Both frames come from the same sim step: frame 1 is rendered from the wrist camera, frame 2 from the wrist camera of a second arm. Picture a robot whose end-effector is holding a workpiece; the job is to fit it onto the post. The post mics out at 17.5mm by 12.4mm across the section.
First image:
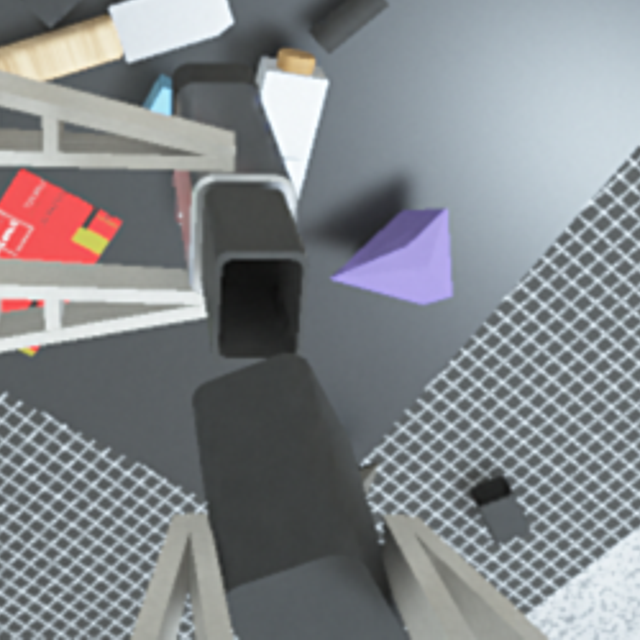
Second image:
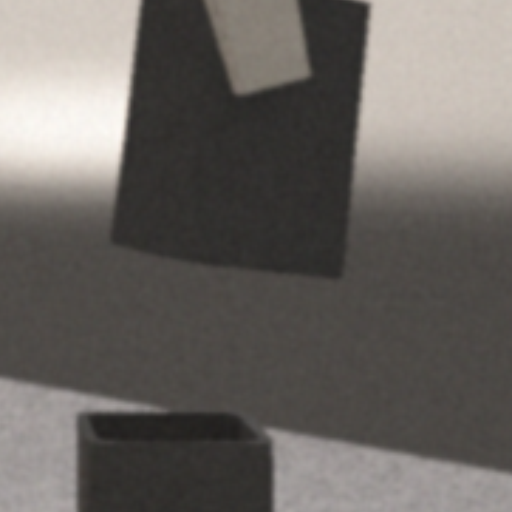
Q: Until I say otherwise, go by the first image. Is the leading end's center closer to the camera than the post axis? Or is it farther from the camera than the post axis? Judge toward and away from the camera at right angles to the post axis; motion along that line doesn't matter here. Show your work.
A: The first image: leading end at (272, 421), post at (259, 309)
The second image: leading end at (224, 261), post at (170, 426)
Let g be the gap along the axis, d the offset away from the first image's camera, and s the offset to the right in the first image
s ≈ -1.7 mm
In the first image it looks 13.1 mm out along the axis: 0.56 g + 0.83 d + 0.01 s = 13.1
In the second image it looks 15.4 mm out along the axis: 0.97 g + 0.1 d + 0.22 s = 15.4
Solving: g = 15.7 mm, d = 5.2 mm
=> farther
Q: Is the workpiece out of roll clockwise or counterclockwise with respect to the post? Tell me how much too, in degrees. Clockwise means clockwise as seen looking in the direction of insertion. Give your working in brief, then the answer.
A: Across its leading end, its midline runs from (216, 442) to (329, 400)
Matched to the post, that would run from (211, 422) to (333, 420)
So it's rolled about 26° counterclockwise
=> 26° counterclockwise
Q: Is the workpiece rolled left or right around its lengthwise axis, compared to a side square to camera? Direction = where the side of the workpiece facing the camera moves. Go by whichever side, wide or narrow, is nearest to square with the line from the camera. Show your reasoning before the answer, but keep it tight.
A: Across its leading end, its midline runs from (216, 442) to (329, 400)
Square to the camera, that would run from (212, 433) to (333, 410)
So it's rolled about 13° left
=> left
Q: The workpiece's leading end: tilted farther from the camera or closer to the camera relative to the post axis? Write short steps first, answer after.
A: If it were straight, the workpiece would be seen about 39° from end-on
It's seen about 48° from end-on
Its tail end leans 48 - 39 = 9° farther from the camera, so its leading end points closer to the camera
=> closer
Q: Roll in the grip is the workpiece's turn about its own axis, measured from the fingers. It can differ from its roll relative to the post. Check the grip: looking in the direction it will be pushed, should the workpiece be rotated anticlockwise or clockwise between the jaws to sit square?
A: It should be rotated clockwise between the jaws.
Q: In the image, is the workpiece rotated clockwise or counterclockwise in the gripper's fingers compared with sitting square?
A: counterclockwise
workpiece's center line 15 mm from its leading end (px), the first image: (296, 528)
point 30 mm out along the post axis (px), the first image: (298, 467)
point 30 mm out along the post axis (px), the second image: (166, 114)
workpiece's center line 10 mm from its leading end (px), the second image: (236, 158)
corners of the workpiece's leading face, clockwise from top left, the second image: (97, 241), (253, 259), (357, 281), (189, 263)
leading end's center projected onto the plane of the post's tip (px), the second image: (227, 427)
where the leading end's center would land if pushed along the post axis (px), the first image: (255, 344)
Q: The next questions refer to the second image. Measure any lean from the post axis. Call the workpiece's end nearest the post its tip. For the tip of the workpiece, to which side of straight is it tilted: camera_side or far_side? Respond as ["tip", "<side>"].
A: ["tip", "camera_side"]
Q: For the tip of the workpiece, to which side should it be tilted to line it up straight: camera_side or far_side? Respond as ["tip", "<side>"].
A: ["tip", "far_side"]
